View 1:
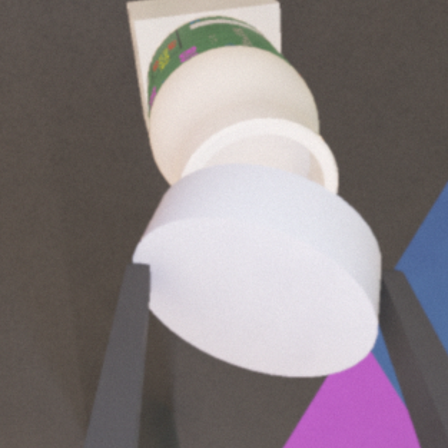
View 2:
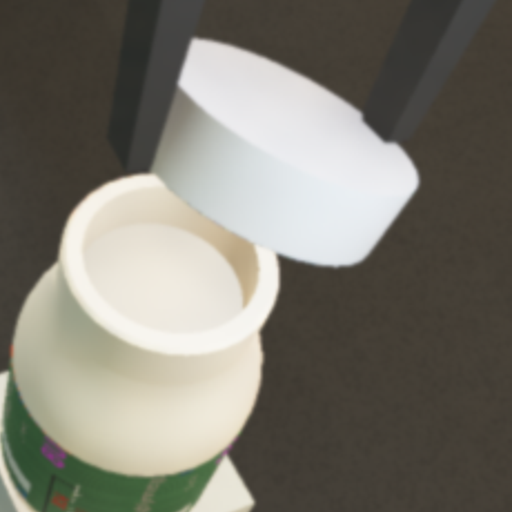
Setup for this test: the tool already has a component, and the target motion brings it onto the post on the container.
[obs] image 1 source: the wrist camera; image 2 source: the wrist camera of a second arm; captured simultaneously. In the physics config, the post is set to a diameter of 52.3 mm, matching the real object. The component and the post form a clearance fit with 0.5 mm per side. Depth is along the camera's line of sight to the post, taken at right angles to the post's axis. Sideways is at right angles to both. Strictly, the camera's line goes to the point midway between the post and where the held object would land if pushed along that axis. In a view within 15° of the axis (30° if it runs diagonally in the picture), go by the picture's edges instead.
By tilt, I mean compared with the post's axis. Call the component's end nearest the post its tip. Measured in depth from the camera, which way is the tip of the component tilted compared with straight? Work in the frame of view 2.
Toward the camera

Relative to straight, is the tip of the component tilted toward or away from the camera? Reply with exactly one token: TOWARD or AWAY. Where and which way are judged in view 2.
TOWARD

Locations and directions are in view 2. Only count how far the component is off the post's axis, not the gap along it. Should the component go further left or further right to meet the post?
left

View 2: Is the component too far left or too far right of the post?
right

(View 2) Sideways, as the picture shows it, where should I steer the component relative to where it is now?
Further left

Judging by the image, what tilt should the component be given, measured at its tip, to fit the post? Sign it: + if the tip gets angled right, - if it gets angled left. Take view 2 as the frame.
10°

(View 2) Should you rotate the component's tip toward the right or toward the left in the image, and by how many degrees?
Toward the right, 10°
